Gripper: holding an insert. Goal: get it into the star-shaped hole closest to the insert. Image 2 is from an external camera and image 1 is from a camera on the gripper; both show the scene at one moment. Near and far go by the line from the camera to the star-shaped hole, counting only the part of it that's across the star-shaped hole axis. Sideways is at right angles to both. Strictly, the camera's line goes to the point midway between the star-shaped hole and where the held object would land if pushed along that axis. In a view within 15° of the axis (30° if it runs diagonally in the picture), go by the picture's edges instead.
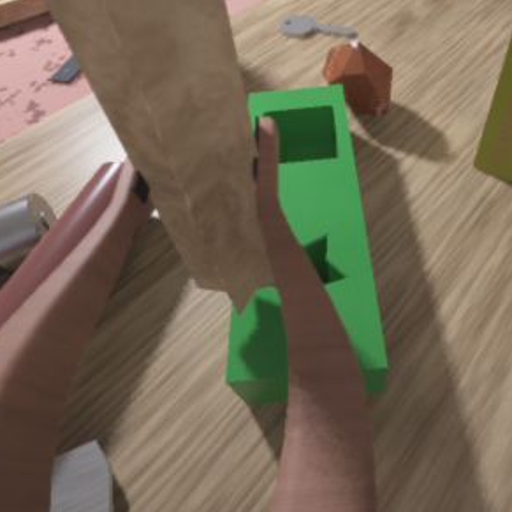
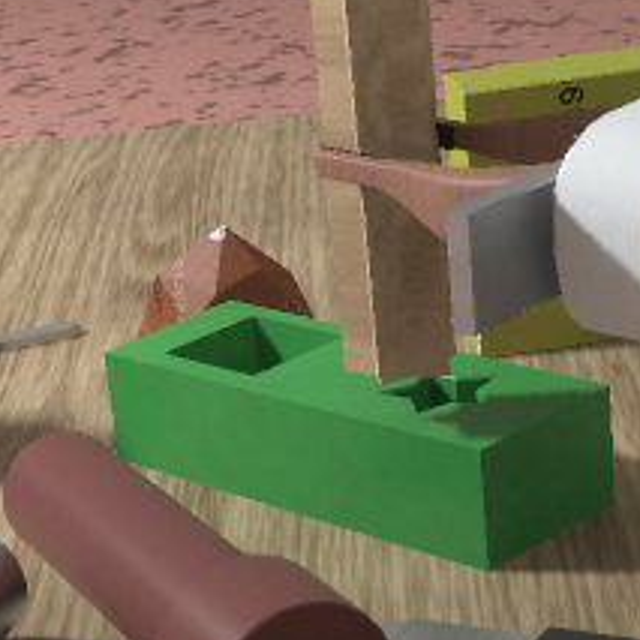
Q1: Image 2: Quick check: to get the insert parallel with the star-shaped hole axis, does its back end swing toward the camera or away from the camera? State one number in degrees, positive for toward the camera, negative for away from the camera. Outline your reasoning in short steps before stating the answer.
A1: If it were straight, the insert would be seen about 70° from end-on
It's seen about 73° from end-on
Its back end leans 73 - 70 = 3° away from the camera, so its bottom points toward the camera
So: 3

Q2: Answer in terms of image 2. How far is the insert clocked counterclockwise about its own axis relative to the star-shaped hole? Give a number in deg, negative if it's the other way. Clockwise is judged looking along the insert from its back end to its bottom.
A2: 0

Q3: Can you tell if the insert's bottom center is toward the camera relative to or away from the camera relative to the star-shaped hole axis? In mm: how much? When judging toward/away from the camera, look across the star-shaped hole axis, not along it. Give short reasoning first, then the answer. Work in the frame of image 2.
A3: Image 2: bottom at [405, 367], star-shaped hole at [442, 390]
Image 1: bottom at [242, 272], star-shaped hole at [304, 268]
Let g be the gap along the axis, d the offset away from image 2's camera, and s the offset to the right in image 2
s ≈ -7.7 mm
In image 2 it looks 5.4 mm out along the axis: 0.93 g + 0.36 d = 5.4
In image 1 it looks -17.3 mm across the axis (right is positive): 0.84 d + 0.55 s = -17.3
Solving: g = 11.8 mm, d = -15.6 mm
So: toward, 15.6 mm
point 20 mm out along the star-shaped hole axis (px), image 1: [297, 235]
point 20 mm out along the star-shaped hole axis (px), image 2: [436, 304]
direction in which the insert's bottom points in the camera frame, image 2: [0.12, 0.94, 0.32]
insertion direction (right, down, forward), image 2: [0.12, 0.92, 0.37]
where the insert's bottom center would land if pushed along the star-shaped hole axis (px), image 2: [409, 418]
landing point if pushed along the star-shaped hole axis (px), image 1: [251, 289]
